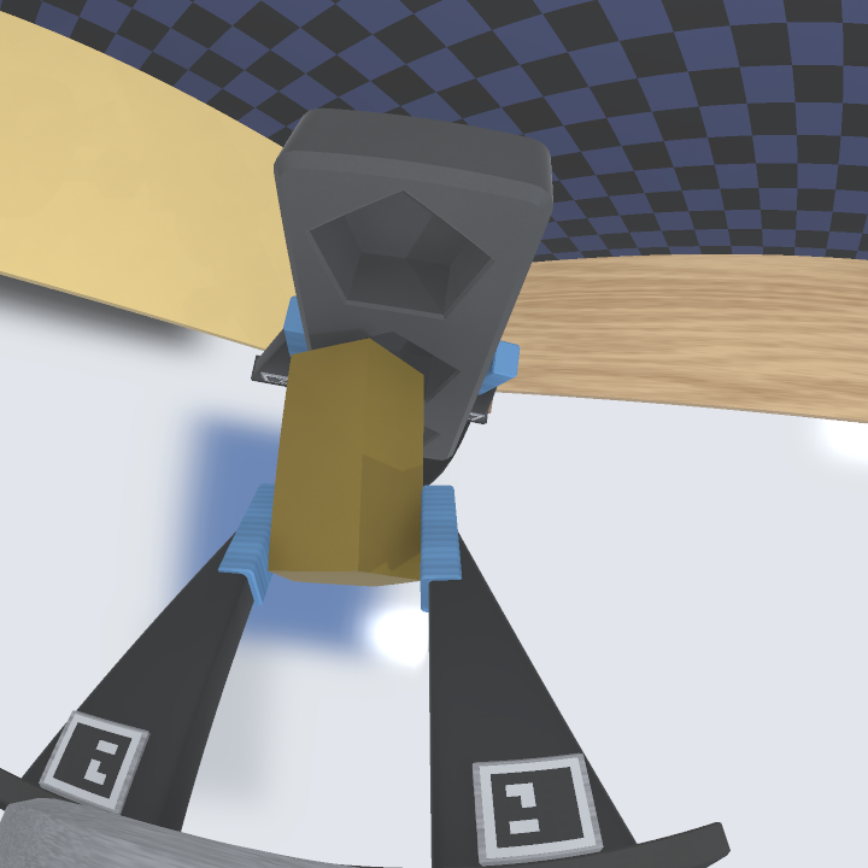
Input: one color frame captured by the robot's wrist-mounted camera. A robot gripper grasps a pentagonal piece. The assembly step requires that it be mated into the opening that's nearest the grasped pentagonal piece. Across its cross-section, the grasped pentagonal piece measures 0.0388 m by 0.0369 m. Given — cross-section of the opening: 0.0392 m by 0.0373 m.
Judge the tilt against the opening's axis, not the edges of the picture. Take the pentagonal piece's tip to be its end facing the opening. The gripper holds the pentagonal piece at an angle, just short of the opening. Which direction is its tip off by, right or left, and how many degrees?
Left, 8 degrees
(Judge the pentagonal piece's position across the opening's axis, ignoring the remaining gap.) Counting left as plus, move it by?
-10.3 mm
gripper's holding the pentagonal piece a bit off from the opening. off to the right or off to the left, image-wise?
to the left
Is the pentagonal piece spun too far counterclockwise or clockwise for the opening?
Clockwise
